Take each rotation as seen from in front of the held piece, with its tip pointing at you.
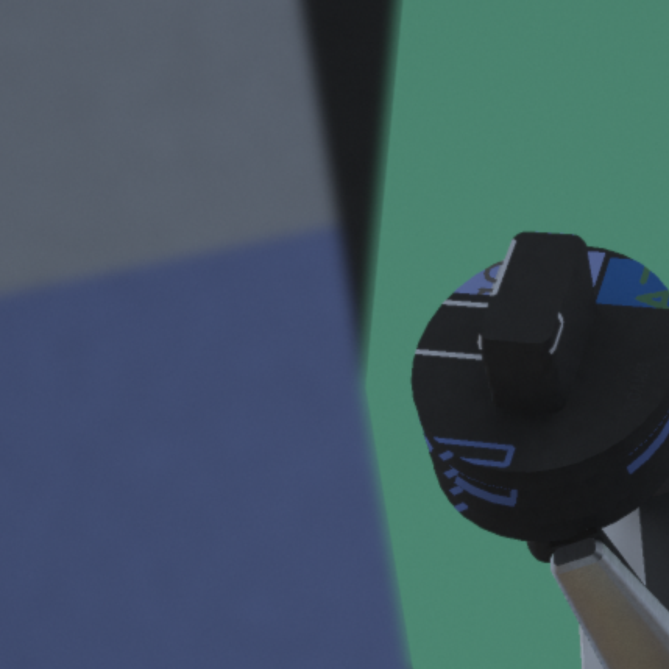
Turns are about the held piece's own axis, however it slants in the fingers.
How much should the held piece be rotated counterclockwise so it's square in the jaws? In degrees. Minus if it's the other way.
17
